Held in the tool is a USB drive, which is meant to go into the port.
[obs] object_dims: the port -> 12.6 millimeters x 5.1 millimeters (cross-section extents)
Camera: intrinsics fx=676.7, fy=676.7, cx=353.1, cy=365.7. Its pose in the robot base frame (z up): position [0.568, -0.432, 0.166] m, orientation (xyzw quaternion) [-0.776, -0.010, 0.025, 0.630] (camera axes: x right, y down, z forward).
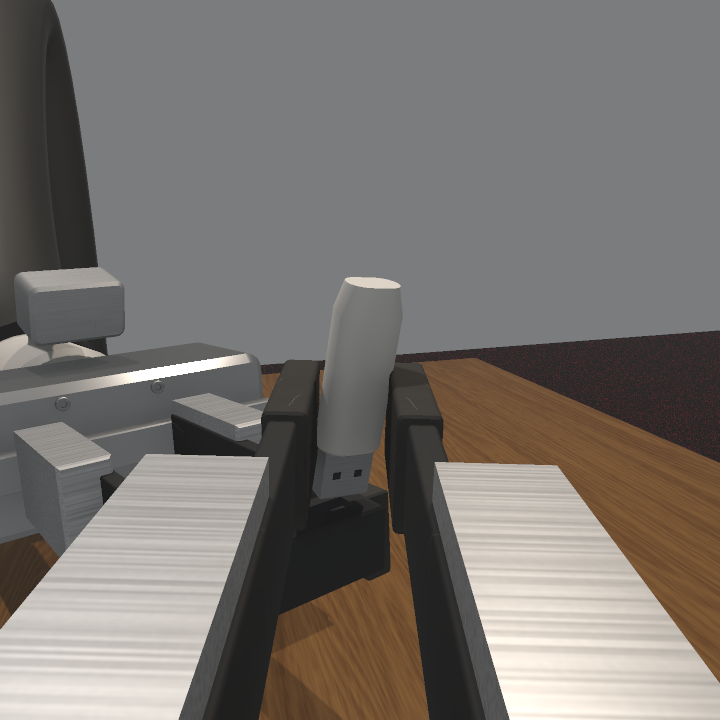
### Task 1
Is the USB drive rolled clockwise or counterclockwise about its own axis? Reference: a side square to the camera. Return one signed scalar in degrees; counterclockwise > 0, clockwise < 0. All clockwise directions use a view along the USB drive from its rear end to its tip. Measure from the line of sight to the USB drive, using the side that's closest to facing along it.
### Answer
30.9

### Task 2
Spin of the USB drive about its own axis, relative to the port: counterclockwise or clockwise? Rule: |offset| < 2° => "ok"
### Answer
Clockwise

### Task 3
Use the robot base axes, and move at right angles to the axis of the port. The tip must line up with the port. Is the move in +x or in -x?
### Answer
-x

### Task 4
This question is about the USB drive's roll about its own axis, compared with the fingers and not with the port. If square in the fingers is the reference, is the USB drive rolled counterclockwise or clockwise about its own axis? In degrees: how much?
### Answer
27.7° counterclockwise

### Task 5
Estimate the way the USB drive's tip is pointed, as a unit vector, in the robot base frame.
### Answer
[-0.18, 0.15, -0.97]
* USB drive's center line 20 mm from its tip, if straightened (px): (339, 407)
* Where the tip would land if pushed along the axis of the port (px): (339, 505)
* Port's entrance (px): (325, 507)
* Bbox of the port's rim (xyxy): [295, 496, 353, 520]

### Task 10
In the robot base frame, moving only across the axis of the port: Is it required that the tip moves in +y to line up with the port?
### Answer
No

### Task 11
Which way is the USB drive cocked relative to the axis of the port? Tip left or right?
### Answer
Left
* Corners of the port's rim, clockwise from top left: (295, 511), (340, 496), (353, 504), (308, 520)
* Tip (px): (339, 491)
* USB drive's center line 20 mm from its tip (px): (352, 411)

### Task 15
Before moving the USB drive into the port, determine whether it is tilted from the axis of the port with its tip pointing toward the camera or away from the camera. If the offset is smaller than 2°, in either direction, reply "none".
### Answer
Away

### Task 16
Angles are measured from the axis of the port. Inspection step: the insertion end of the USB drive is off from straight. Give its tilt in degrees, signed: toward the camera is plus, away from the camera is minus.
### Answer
-6.7°

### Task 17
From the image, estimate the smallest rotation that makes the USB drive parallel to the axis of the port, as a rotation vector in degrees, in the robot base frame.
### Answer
[-6, -9, 0]
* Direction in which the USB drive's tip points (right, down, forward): [-0.14, 0.93, 0.35]
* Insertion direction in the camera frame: [0.00, 0.97, 0.25]
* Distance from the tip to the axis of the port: 3 mm
